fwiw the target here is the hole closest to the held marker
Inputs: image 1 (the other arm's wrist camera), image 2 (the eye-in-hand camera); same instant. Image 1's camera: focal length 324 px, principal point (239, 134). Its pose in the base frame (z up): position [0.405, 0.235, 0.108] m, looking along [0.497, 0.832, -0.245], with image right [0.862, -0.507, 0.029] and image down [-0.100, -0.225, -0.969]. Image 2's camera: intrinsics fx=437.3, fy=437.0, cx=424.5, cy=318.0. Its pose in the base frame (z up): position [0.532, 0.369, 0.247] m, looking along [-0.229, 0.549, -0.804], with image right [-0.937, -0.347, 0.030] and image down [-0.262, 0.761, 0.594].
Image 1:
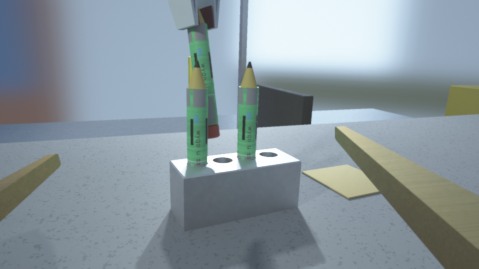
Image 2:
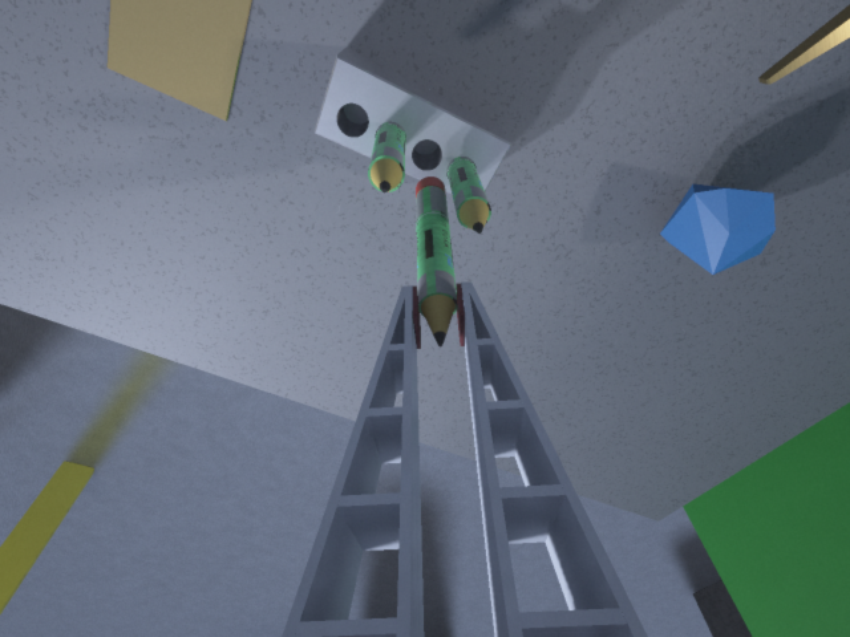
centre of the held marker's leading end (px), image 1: (210, 137)
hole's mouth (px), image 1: (222, 160)
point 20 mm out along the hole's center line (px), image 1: (223, 132)
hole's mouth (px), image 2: (427, 155)
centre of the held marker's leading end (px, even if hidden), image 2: (430, 188)
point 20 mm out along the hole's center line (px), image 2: (428, 168)
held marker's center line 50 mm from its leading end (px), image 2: (434, 257)
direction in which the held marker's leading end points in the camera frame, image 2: [-0.03, -0.73, 0.68]
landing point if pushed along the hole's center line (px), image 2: (429, 178)
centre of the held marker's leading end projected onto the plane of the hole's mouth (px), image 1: (210, 157)
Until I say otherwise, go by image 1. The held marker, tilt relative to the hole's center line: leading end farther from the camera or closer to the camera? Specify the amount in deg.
closer, 7°
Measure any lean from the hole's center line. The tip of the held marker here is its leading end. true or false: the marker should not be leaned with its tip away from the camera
false
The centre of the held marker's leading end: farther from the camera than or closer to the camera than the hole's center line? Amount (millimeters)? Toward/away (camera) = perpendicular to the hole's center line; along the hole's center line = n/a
farther, 6.6 mm
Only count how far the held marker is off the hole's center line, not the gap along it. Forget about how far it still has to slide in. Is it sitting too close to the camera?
No
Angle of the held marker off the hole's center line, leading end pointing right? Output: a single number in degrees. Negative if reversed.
7
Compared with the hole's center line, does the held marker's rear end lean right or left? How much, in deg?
left, 7°
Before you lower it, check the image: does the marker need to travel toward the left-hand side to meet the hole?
No
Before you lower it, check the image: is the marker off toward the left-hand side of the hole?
Yes
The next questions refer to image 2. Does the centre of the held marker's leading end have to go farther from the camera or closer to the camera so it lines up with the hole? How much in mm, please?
closer, 10.9 mm
